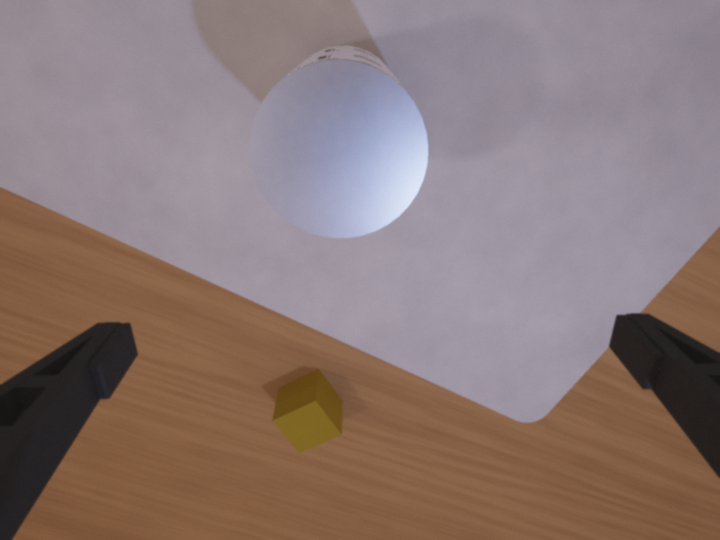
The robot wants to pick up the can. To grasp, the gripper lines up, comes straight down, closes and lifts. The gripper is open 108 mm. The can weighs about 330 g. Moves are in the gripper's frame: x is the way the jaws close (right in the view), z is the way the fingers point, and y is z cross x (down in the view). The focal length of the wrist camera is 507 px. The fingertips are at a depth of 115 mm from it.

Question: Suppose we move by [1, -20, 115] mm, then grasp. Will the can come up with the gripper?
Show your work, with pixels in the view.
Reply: Open fingertips: [234, 140] and [495, 136]
Their height above the table: 97 mm
Way in: clear.
The fingers overlap it by 25 mm from their tips.
Width at the pads: 65 mm
Once gripped, the pads press on it head-on.
Weight: about 330 g
Center of mass: [342, 125], 1 mm horizontally from the middle of where it's gripped
The pads can hold that.
Answer: Yes
